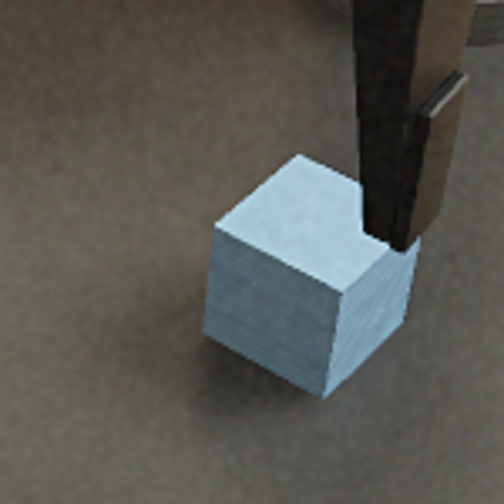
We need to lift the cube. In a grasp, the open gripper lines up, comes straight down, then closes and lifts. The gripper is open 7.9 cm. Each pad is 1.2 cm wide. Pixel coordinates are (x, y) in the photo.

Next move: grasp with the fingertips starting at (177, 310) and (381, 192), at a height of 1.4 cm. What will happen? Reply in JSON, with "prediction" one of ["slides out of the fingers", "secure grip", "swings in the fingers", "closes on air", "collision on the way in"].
{"prediction": "secure grip"}
